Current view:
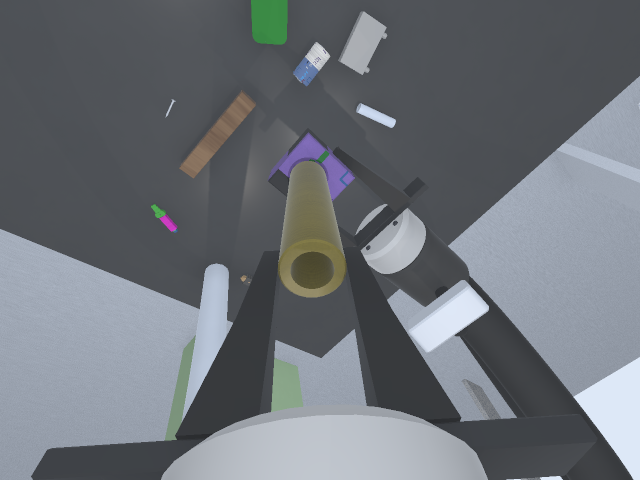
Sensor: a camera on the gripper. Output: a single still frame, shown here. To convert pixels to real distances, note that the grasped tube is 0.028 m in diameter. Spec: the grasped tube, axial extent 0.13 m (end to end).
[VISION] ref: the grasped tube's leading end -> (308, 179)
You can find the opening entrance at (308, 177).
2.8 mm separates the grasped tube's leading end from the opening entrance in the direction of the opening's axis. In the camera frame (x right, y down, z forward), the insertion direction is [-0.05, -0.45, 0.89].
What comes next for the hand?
It's lined up and straight, so push it straight in.
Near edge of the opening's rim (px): (307, 159)
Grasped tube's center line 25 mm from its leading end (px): (308, 189)
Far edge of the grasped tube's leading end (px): (308, 196)
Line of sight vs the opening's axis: 15.9°
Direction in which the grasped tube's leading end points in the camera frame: [-0.05, -0.45, 0.89]
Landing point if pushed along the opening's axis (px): (308, 178)
